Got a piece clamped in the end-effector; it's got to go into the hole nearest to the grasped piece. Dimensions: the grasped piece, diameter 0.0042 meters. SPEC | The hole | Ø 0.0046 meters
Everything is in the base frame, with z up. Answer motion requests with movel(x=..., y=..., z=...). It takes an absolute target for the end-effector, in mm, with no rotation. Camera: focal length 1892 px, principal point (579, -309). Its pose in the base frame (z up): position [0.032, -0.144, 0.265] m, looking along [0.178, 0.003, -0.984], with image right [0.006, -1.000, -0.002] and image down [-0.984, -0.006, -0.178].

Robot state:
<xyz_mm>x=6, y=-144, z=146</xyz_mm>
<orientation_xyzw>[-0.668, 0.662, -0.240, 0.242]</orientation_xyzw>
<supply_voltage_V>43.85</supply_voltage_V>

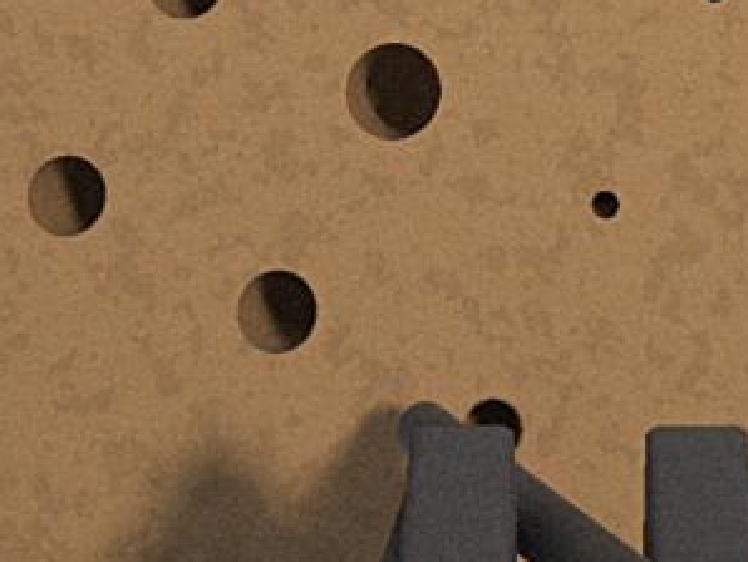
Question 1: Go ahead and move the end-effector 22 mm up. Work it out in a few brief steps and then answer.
Now at x=6, y=-144, z=146
Move by x=0, y=0, z=22
x: 6 + 0 = 6
y: -144 + 0 = -144
z: 146 + 22 = 168
Answer: movel(x=6, y=-144, z=168)
